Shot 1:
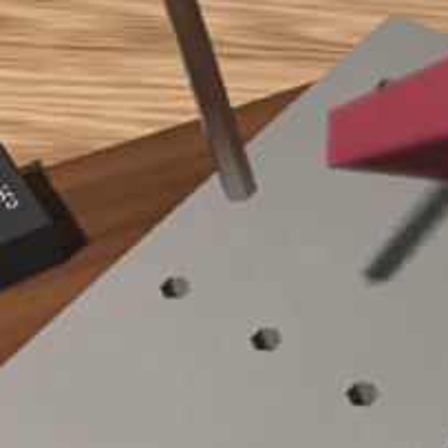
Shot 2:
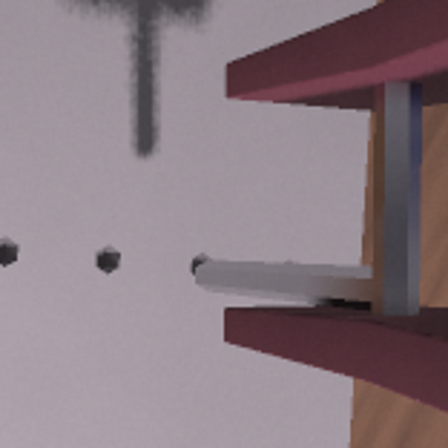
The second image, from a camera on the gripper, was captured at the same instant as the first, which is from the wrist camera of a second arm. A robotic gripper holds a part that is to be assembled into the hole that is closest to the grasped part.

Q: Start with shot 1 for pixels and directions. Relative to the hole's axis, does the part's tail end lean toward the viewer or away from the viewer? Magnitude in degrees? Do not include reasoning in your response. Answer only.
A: away, 7°
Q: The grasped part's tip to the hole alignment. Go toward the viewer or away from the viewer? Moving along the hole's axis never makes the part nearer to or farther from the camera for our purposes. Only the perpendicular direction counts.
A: away
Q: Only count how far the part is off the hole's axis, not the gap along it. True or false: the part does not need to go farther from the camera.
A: False
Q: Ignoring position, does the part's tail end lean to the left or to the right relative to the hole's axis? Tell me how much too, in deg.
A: left, 8°
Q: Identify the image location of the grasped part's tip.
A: (241, 192)
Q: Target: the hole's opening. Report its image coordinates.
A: (266, 339)
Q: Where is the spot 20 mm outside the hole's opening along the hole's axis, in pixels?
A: (254, 250)
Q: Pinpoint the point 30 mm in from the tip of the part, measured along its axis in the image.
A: (183, 12)
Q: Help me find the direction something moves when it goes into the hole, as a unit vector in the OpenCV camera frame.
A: [0.08, 0.58, 0.81]
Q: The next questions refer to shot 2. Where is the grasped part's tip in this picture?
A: (208, 275)
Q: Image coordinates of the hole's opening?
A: (108, 259)
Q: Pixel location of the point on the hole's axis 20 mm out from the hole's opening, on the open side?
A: (159, 260)
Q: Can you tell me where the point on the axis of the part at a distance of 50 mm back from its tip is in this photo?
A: (349, 287)
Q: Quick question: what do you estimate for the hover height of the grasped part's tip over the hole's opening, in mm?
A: 34.1 mm
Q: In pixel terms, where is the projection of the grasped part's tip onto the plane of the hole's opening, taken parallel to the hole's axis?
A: (114, 271)
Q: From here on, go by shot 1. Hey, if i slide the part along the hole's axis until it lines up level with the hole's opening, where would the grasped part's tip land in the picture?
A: (264, 351)
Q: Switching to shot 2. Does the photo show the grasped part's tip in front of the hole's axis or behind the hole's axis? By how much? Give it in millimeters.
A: behind, 1.2 mm
